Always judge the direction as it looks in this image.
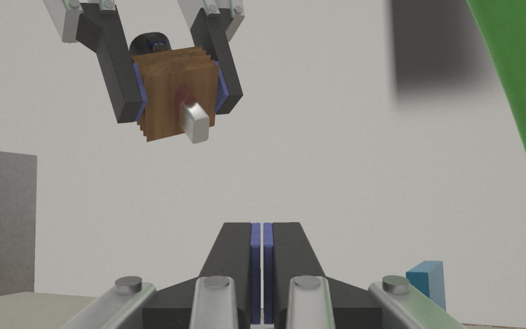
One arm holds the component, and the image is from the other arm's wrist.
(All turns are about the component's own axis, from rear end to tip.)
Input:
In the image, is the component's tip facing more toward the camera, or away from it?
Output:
Toward
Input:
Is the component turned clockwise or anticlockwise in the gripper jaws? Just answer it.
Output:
Anticlockwise
